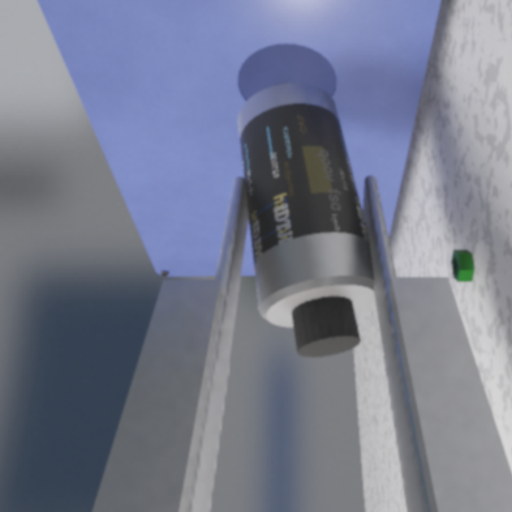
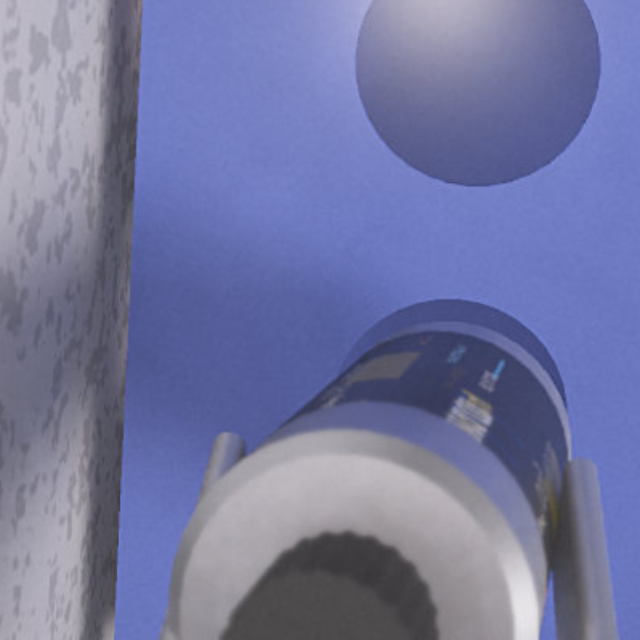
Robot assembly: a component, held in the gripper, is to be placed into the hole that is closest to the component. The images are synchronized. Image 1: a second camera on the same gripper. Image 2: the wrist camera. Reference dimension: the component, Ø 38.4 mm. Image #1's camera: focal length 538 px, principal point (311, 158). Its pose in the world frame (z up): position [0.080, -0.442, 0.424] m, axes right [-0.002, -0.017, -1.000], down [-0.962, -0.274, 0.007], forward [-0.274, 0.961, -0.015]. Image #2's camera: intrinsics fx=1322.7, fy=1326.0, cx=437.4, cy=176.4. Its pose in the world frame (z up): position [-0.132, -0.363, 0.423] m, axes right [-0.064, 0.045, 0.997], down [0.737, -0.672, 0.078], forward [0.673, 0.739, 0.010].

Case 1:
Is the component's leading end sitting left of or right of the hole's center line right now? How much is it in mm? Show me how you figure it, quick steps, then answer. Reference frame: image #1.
Leading end at (286, 113), hole at (287, 83)
Gap along the axis ≈ 15.9 mm
Pushed straight in, it lands at (287, 85)
Its miss has a component of 0.1 px right
Scale that way ≈ 2.46 px/mm
Offset = 0.1 / 2.46 = 0.0 mm
Final answer: 0.0 mm
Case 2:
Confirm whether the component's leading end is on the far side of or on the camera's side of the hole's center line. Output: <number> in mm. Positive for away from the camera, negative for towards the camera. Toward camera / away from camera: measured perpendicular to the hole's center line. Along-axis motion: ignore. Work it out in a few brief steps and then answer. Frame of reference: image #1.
Image #1: leading end at (286, 113), hole at (287, 83)
Image #2: leading end at (450, 440), hole at (449, 414)
Let g be the gap along the axis, d the offset away from image #1's camera, and s the offset to the right in image #1
s ≈ 0.0 mm
In image #1 it looks 11.4 mm out along the axis: 0.67 g + 0.74 d = 11.4
In image #2 it looks 4.0 mm out along the axis: 0.32 g - 0.94 d - 0.13 s = 4.0
Solving: g = 15.8 mm, d = 1.1 mm
Final answer: 1.1
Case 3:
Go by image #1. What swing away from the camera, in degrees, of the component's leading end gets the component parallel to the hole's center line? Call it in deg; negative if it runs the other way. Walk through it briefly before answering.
Leading end at (286, 113)
50 mm back along its center line: (307, 227)
If it were straight, that would be at (284, 221)
The difference has a component of 7.2 px away from the camera
At about 1.66 px/mm, that's 7.2 / 1.66 = 4.3 mm
Its tail end leans asin(4.3 / 50) = 5° that way, so its leading end points towards the camera
Final answer: 5
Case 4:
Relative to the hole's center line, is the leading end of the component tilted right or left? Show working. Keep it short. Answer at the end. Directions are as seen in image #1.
Leading end at (286, 113)
50 mm back along its center line: (307, 227)
If it were straight, that would be at (284, 221)
The difference has a component of 23.2 px right
At about 3.01 px/mm, that's 23.2 / 3.01 = 7.7 mm
Its tail end leans asin(7.7 / 50) = 9° that way, so its leading end points left
Final answer: Left
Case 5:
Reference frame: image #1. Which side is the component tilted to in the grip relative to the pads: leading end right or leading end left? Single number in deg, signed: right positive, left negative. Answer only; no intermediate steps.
-9
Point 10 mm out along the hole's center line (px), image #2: (449, 434)
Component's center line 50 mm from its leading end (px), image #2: (394, 538)
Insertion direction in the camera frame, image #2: [0.00, -0.15, 0.99]
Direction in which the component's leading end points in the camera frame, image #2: [0.14, -0.04, 0.99]
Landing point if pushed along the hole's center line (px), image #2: (449, 408)
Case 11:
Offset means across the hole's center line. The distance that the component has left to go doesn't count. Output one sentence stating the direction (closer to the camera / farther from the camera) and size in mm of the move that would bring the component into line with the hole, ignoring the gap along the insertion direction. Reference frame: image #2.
Move it 1.1 mm farther from the camera.
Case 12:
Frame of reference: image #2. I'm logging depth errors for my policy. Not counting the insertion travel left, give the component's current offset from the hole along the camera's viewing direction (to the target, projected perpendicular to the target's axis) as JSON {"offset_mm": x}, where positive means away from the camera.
{"offset_mm": -1.1}
